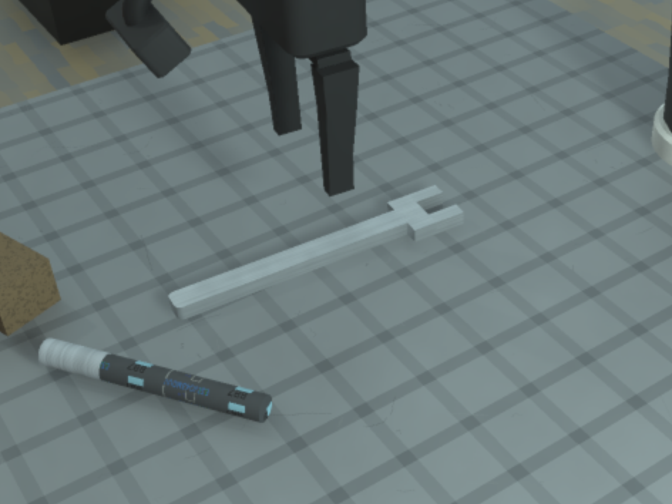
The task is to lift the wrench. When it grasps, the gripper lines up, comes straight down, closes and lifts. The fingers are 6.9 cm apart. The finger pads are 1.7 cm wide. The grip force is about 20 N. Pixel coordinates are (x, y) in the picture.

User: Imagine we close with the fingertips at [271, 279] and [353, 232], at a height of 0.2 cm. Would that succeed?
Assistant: No
